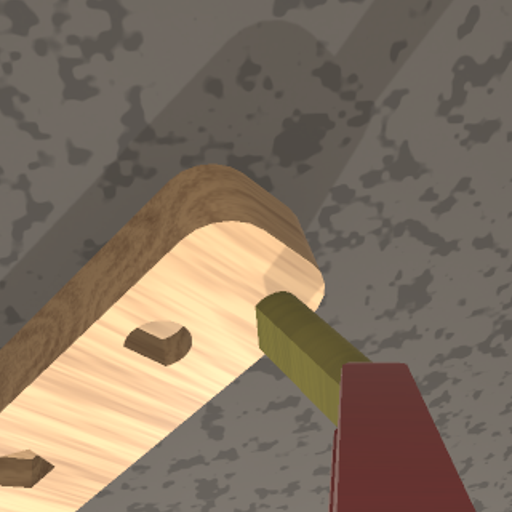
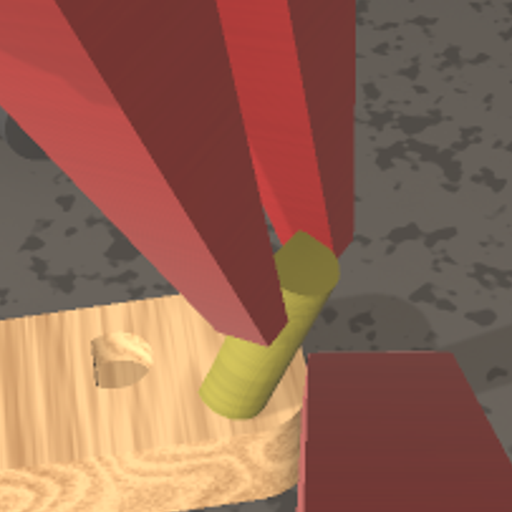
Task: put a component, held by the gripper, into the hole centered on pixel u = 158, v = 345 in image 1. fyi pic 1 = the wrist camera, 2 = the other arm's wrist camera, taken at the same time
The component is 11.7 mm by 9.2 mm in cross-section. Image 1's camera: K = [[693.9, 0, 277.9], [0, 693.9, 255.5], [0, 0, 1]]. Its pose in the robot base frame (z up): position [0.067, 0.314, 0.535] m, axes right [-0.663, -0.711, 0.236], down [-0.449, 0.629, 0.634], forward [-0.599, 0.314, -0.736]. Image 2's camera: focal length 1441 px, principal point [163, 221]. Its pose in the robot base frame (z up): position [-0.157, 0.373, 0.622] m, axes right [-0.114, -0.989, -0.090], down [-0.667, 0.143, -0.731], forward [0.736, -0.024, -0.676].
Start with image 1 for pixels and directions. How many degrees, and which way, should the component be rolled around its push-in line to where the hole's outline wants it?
43° counterclockwise.
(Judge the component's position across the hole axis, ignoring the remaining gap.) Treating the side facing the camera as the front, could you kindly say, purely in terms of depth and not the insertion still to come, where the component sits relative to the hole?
In front of it
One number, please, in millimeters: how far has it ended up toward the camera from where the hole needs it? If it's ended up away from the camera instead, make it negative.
+1.6 mm
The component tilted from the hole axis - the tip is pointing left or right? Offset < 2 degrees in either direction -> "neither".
left
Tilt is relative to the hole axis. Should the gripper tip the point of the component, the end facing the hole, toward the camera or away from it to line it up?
Toward the camera
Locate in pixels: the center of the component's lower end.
[273, 320]
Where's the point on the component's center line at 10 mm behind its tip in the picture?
[305, 350]
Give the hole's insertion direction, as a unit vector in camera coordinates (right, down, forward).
[-0.24, -0.63, 0.74]
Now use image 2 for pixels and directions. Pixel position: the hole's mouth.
[115, 360]
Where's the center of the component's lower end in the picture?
[232, 387]
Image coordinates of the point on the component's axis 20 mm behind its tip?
[273, 311]
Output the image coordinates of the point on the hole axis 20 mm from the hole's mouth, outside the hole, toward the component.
[100, 272]
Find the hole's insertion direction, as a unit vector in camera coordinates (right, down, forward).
[0.09, 0.73, 0.68]
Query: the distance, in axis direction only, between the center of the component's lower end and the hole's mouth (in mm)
2.3
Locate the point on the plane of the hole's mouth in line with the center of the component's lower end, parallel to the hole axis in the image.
[233, 397]
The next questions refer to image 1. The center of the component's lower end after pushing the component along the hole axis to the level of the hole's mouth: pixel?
[270, 311]
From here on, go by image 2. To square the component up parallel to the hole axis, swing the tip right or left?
right
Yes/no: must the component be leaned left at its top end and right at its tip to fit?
yes
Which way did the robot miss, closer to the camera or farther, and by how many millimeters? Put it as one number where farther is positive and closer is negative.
-10.9 mm
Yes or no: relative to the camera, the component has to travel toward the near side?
No
